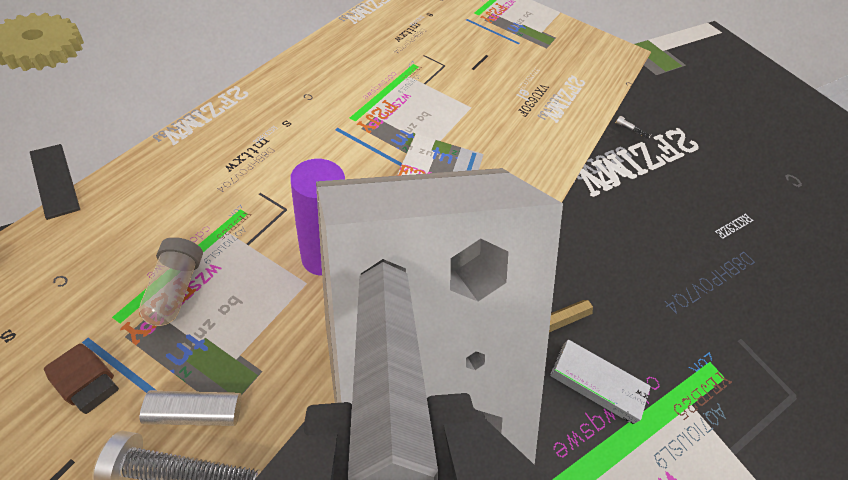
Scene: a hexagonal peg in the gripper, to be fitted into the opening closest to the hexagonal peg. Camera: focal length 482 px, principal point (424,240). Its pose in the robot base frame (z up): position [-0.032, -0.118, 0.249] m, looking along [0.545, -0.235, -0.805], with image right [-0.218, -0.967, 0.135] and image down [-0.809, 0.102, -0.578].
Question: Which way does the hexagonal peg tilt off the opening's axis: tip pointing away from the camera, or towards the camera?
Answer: away
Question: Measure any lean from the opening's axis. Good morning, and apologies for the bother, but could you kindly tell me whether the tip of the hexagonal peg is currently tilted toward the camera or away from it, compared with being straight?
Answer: Away
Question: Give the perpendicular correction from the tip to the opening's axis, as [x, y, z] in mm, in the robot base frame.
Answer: [-2.4, -1.7, -3.7]
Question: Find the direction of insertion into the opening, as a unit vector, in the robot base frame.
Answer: [0.84, 0.00, -0.54]
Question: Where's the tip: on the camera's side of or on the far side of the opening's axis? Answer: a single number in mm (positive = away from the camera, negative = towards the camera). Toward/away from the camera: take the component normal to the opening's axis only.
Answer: -4.7
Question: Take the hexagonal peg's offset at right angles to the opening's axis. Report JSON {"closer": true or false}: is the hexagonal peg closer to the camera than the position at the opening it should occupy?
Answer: {"closer": true}
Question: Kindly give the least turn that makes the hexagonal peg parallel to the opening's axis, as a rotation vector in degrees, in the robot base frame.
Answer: [5, -1, 8]
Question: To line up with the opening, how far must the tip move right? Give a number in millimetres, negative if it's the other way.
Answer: 0.2
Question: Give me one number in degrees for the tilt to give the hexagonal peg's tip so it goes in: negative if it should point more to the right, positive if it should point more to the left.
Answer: +9°
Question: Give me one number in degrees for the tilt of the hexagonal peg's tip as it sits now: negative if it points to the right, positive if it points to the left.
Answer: -9°
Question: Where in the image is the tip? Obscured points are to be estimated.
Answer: (384,285)
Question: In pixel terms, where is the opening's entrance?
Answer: (383,282)
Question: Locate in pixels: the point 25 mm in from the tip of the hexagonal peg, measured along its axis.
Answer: (386,336)
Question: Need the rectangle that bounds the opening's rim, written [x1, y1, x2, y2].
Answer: [360, 260, 406, 304]
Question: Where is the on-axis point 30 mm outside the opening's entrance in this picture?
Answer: (406,338)
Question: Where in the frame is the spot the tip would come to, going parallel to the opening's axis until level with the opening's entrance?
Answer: (377,269)
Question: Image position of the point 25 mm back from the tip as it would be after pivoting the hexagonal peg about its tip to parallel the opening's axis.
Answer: (404,335)
